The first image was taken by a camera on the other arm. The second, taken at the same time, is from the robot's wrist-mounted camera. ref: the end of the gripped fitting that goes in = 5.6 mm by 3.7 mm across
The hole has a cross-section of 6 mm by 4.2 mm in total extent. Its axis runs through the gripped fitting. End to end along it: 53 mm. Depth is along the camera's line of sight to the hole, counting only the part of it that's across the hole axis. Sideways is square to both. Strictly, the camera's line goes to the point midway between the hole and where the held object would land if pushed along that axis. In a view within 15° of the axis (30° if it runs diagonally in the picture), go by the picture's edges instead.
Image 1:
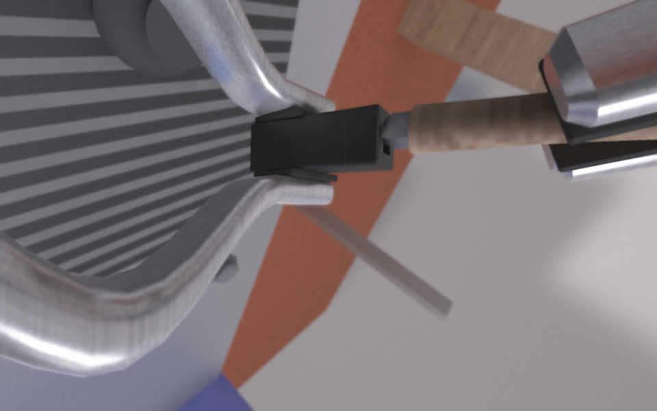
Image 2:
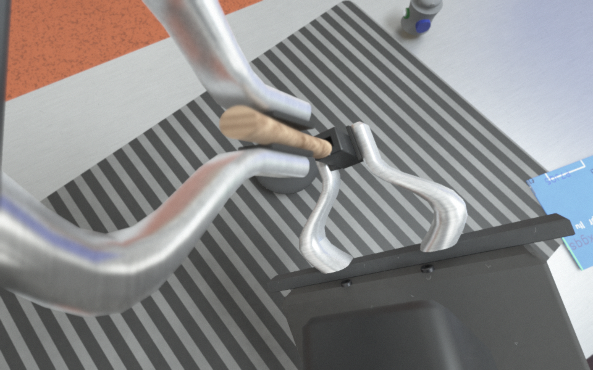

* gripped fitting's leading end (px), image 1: (385, 131)
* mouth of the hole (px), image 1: (387, 138)
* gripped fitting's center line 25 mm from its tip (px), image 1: (543, 118)
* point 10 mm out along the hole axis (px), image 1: (439, 133)
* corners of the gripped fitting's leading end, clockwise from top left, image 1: (385, 119), (389, 127), (385, 144), (381, 137)
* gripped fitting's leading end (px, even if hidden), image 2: (324, 150)
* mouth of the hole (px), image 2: (324, 143)
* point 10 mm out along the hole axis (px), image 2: (313, 139)
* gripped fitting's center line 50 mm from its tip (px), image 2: (245, 125)
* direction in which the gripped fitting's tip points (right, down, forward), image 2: [0.43, 0.00, 0.90]
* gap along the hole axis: 1 mm
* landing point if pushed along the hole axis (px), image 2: (325, 150)
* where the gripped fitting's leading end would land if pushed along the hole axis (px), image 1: (382, 132)

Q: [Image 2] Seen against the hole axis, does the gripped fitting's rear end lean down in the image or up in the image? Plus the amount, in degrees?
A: down, 1 degree

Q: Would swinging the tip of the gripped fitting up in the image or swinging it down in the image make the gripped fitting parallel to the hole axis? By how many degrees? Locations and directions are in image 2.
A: down, 1 degree

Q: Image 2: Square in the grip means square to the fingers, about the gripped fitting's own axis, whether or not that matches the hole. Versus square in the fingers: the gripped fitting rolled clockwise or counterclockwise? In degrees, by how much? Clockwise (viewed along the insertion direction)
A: 0 degrees

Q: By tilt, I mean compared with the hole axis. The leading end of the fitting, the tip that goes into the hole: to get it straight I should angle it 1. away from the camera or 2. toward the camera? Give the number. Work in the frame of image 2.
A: 2

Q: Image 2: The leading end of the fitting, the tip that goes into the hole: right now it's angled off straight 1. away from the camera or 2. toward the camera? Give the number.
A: 1

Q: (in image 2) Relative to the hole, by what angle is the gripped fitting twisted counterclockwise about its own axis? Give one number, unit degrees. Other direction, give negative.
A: -20

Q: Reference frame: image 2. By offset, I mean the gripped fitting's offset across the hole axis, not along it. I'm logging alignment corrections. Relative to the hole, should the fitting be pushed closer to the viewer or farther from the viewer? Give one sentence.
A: It should be pushed farther from the viewer.

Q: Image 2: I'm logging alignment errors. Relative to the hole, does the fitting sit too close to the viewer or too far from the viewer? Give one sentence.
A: It sits too close to the viewer.

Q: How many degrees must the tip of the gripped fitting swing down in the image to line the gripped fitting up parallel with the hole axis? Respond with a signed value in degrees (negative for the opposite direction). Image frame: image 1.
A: 1

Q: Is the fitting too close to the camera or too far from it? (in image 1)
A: Too close

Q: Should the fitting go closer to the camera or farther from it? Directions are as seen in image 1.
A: Farther
